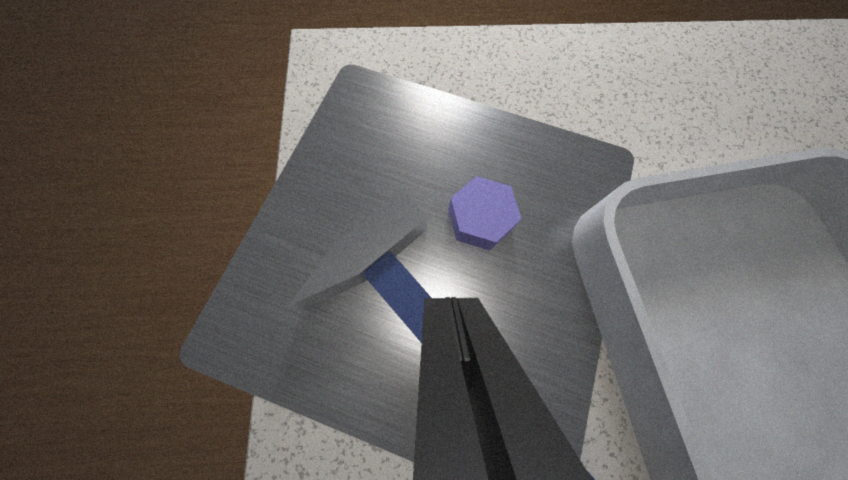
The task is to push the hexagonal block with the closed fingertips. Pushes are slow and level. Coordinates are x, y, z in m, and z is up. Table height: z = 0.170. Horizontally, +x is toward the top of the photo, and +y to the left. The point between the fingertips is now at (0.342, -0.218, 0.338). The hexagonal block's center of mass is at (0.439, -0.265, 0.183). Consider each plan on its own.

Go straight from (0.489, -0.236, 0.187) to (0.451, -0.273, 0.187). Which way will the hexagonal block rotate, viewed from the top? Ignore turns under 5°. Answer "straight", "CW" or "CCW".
CW

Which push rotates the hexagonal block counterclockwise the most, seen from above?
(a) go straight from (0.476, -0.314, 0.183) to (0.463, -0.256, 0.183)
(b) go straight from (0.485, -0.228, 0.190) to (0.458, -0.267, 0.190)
(a)
